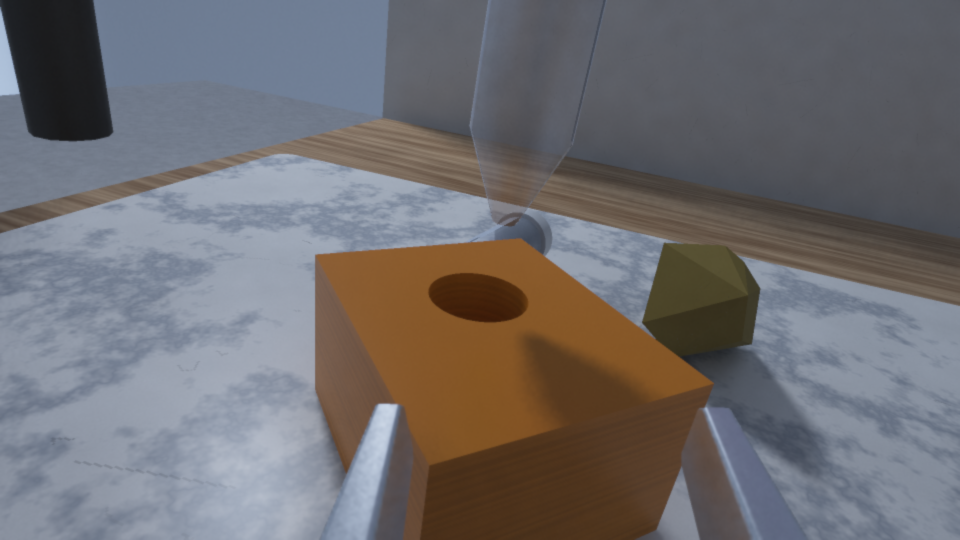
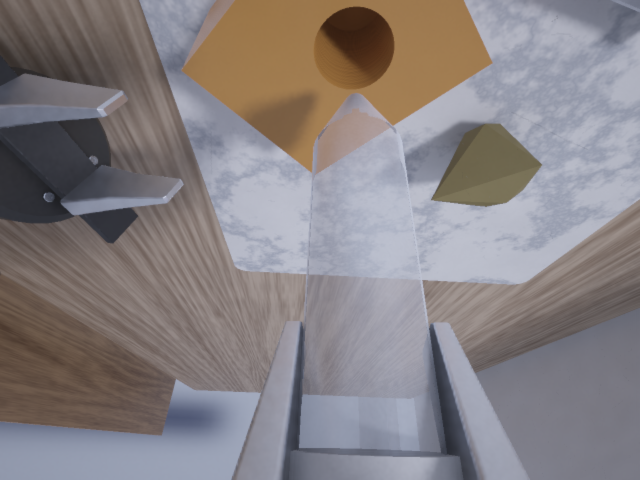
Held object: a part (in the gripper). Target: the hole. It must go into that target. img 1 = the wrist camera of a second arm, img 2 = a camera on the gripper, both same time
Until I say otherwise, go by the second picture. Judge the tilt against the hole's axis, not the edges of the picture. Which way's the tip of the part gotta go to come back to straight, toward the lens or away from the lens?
Away

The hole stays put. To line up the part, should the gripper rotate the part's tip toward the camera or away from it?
Rotate the tip 2° away from the camera.

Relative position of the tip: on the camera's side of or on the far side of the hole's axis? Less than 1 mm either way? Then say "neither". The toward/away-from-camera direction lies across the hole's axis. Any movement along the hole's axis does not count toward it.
far side
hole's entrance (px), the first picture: x=478, y=295
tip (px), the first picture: x=504, y=221
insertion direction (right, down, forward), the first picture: [-0.13, 0.90, 0.43]
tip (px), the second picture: x=355, y=102
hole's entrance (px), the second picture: x=353, y=52
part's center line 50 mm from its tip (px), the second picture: x=360, y=216
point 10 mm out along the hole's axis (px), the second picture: x=354, y=66
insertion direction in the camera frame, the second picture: [0.03, -0.84, 0.54]
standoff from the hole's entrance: 25.4 mm
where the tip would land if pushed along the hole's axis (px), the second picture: x=353, y=63
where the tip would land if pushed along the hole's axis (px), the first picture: x=491, y=298
